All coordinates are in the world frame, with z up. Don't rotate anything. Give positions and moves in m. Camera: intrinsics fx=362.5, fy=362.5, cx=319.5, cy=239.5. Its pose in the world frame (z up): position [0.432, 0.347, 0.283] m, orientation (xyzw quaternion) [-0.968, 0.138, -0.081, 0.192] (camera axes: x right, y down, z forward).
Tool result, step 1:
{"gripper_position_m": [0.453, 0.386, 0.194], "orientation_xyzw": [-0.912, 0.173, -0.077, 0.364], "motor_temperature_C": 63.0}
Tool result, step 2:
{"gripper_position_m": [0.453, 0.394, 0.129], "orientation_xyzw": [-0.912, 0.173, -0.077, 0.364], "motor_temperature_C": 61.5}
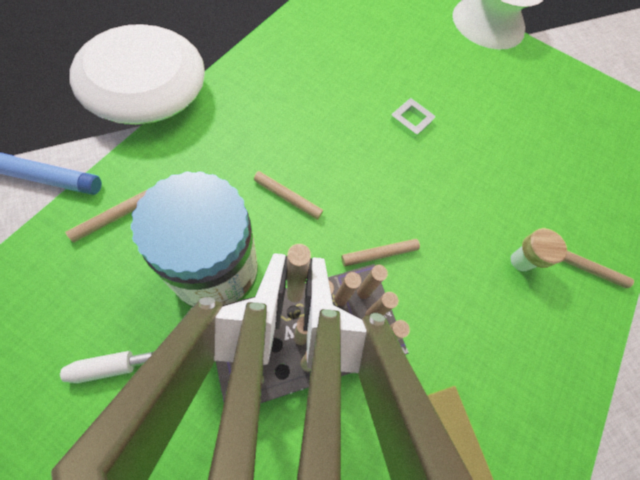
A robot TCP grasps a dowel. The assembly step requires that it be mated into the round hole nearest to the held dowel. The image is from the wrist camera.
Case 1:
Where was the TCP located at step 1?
[0.453, 0.386, 0.194]
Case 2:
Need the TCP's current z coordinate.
0.129
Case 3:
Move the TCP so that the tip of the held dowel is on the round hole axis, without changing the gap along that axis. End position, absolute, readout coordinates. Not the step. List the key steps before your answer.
Now at [0.453, 0.394, 0.129]
Move by [0.000, -0.002, 0.000]
x: 0.453 + 0.000 = 0.453
y: 0.394 - 0.002 = 0.392
z: 0.129 + 0.000 = 0.129
Final answer: [0.453, 0.392, 0.129]
